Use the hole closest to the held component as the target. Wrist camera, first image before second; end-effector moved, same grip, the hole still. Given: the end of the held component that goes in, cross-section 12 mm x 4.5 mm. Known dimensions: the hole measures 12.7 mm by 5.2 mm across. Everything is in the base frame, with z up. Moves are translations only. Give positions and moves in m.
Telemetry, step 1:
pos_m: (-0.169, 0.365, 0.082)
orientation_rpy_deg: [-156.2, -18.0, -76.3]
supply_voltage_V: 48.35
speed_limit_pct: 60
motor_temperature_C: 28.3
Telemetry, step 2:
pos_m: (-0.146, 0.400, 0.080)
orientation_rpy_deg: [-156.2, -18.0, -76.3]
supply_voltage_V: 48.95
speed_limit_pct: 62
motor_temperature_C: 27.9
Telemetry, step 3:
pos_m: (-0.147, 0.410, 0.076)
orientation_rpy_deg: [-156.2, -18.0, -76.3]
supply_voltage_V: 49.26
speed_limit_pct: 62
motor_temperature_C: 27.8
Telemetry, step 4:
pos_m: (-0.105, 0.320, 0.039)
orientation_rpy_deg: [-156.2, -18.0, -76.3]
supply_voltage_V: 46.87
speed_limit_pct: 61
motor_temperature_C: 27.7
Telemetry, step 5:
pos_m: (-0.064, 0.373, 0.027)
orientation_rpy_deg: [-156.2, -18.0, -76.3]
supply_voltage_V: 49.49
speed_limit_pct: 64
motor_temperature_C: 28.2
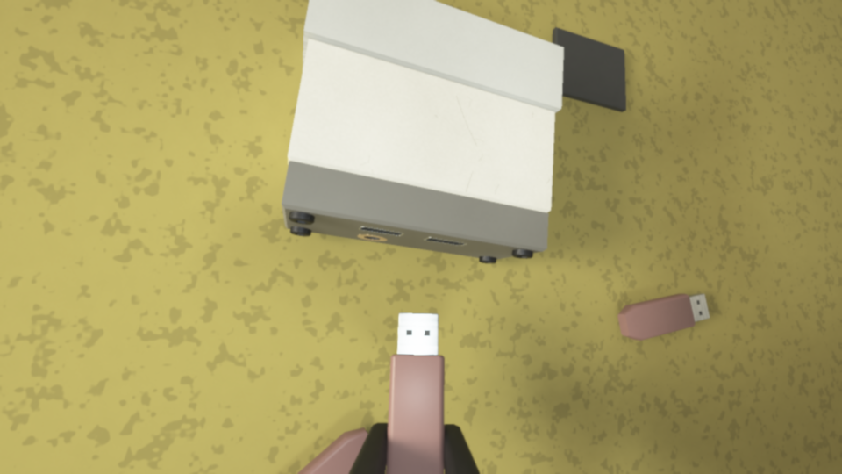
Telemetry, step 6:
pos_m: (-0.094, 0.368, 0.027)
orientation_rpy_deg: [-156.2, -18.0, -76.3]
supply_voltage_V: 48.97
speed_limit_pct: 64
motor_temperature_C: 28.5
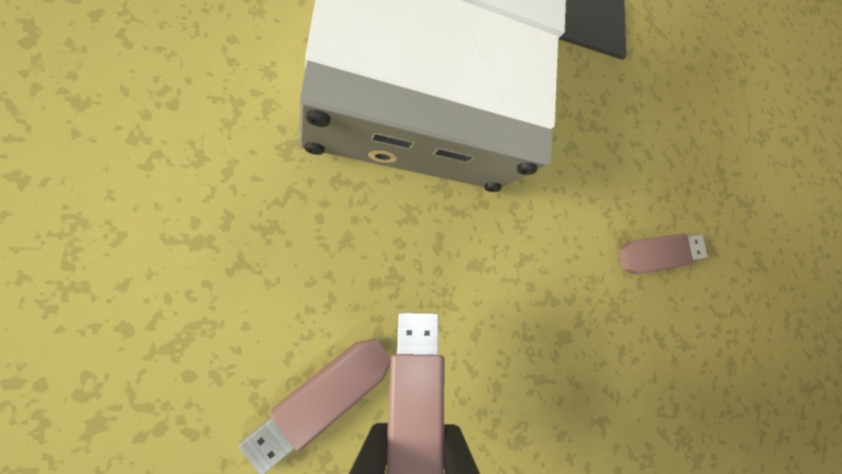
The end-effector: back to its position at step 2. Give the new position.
(-0.146, 0.400, 0.080)
